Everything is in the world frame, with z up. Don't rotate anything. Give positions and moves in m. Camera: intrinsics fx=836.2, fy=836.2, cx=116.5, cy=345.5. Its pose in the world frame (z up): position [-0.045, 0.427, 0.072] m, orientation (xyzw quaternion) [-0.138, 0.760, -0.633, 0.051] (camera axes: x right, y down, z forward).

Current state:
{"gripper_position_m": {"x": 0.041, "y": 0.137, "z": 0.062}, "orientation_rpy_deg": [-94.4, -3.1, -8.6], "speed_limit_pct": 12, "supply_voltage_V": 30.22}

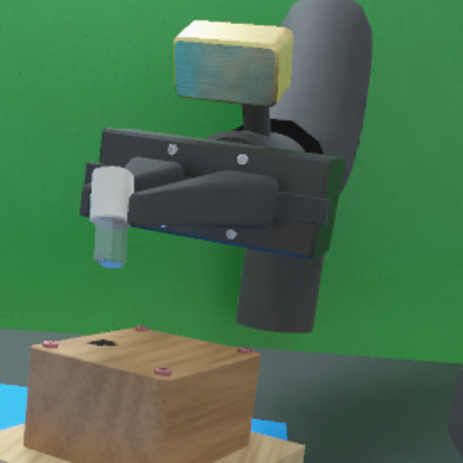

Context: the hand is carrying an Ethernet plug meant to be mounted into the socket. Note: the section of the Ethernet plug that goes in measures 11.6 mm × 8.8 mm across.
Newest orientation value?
[-94.4, -3.1, -8.6]
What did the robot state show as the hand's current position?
{"x": 0.041, "y": 0.137, "z": 0.062}
